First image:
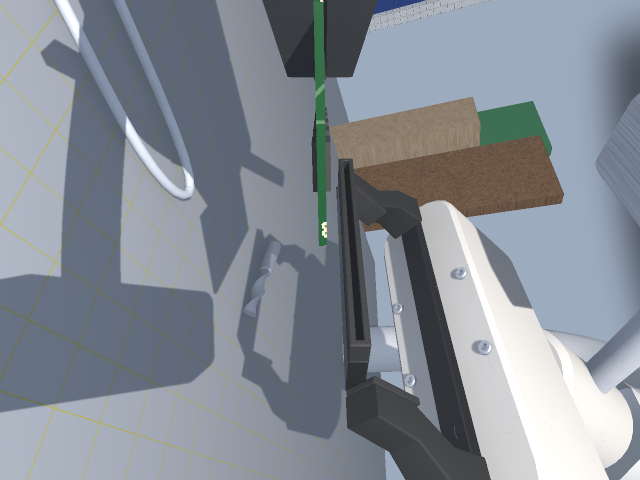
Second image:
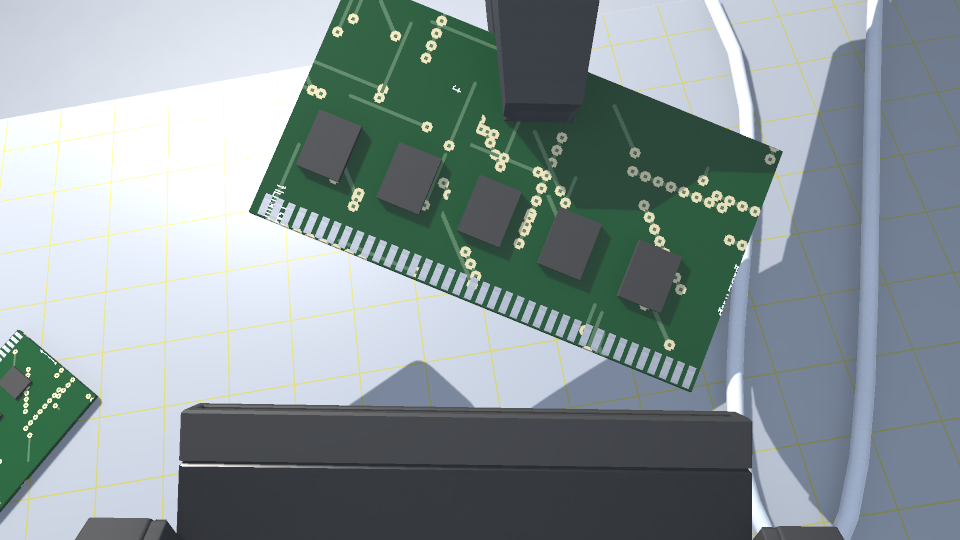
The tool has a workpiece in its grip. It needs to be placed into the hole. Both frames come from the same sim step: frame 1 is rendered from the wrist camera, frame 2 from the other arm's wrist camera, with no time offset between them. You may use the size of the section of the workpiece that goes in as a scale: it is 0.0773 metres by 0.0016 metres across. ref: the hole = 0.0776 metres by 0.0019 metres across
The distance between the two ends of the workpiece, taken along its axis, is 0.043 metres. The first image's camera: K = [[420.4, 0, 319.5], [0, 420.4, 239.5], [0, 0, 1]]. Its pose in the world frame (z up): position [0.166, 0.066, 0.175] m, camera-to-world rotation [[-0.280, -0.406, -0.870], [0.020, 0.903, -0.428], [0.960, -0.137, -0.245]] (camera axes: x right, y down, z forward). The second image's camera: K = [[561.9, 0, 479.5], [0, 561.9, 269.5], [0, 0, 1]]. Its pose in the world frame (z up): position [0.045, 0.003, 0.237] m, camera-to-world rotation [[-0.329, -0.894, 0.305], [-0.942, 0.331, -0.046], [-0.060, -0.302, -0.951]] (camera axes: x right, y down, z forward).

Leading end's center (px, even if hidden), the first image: [322, 191]
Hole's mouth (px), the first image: [351, 230]
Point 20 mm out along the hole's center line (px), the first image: [355, 177]
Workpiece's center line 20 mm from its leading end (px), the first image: [321, 118]
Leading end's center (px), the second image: [469, 302]
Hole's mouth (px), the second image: [468, 410]
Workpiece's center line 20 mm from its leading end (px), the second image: [515, 190]
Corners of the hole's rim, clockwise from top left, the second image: [207, 407], [213, 405], [720, 413], [726, 415]
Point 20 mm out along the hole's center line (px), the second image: [471, 273]
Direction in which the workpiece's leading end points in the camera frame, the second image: [-0.38, 0.92, -0.06]
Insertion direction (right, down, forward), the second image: [-0.02, 1.00, -0.03]
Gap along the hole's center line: 16 mm
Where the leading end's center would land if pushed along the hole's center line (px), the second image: [467, 398]
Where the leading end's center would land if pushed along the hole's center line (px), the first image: [322, 231]
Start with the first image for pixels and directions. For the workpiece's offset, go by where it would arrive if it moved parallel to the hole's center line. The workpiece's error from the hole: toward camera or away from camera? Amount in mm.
Toward camera, 1 mm.
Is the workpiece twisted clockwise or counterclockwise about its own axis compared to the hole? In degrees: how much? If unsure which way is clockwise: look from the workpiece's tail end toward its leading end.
0°
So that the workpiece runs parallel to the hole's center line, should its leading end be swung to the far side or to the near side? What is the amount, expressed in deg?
Far side, 21°
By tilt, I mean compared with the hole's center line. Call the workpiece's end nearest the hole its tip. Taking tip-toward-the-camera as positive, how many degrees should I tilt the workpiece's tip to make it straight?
-21 degrees
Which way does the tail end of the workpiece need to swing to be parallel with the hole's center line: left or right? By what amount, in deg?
Right, 2°
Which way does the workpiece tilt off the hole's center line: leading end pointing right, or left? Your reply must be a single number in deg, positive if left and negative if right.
-2
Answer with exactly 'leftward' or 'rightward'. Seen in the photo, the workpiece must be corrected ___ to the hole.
rightward
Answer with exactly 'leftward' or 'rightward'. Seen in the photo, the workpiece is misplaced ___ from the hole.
leftward
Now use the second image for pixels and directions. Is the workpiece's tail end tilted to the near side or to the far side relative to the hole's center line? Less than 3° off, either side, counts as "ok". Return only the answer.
ok
